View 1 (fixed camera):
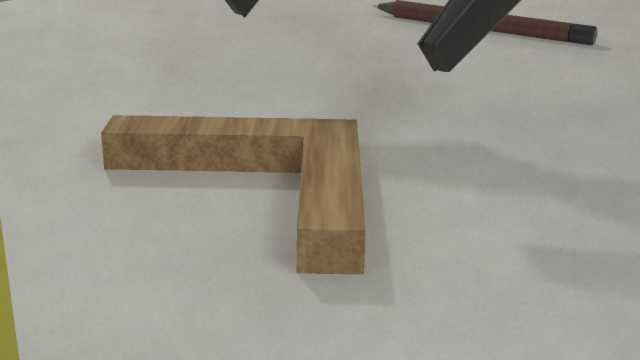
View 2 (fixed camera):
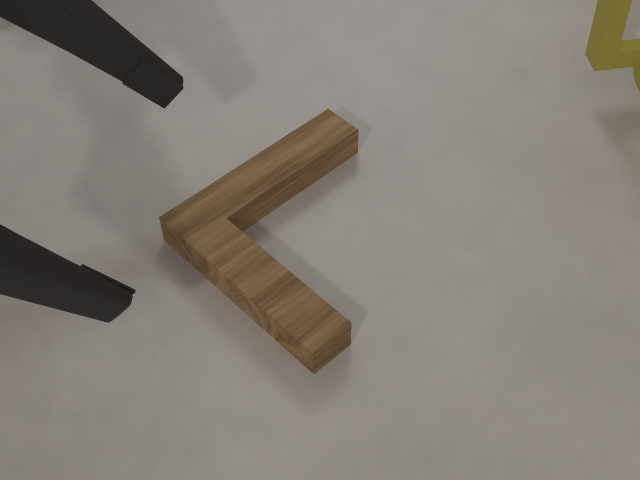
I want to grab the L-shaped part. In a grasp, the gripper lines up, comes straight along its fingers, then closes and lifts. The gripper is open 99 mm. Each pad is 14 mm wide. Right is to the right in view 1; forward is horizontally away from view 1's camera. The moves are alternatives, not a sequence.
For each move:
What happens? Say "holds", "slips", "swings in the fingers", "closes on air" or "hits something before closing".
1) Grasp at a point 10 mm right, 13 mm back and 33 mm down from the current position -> slips
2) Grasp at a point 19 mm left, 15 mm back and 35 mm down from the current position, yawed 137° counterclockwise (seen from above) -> holds
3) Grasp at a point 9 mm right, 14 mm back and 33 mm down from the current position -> slips
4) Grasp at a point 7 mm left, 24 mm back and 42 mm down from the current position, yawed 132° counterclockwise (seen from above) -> hits something before closing
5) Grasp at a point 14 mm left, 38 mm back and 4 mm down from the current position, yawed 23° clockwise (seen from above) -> closes on air
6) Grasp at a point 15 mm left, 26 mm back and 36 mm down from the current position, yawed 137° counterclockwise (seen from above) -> holds
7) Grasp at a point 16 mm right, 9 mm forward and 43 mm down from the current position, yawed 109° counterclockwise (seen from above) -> hits something before closing
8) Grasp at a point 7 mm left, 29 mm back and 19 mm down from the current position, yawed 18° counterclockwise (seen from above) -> closes on air
